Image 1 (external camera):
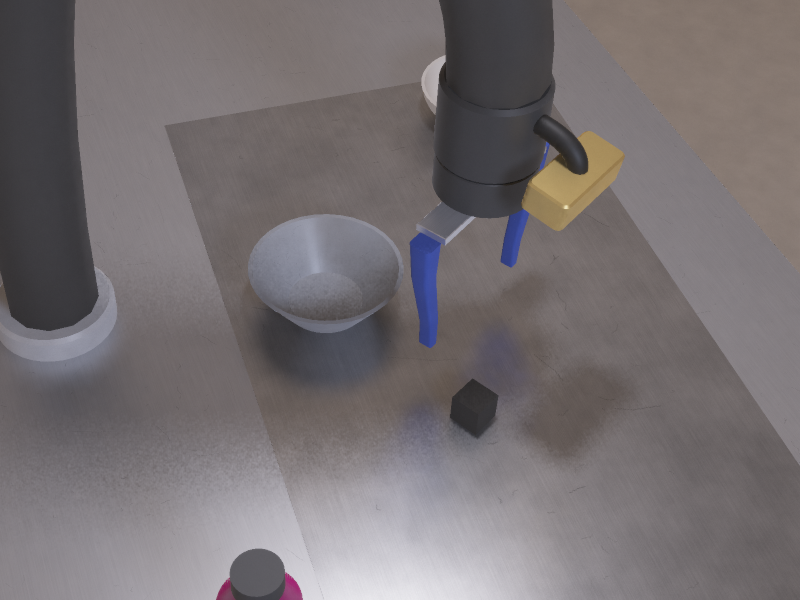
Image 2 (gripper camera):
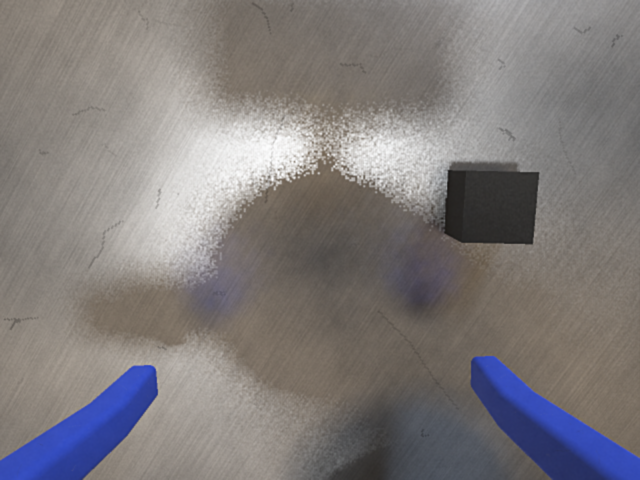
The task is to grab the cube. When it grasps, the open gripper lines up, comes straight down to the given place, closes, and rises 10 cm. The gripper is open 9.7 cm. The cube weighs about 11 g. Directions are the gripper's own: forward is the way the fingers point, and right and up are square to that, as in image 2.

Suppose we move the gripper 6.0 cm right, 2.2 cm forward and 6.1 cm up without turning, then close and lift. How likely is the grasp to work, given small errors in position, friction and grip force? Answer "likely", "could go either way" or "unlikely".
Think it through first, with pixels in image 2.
Open fingertips: (344, 175) and (635, 166)
Their height above the table: 1.6 cm
Way in: clear.
The fingers overlap it by 0.7 cm from their tips.
Width at the pads: 2.3 cm
Once gripped, the pads press on it head-on.
Weight: about 11 g
Center of mass: (488, 205), 1.0 cm horizontally from the middle of where it's gripped
The pads can hold that.
Answer: likely
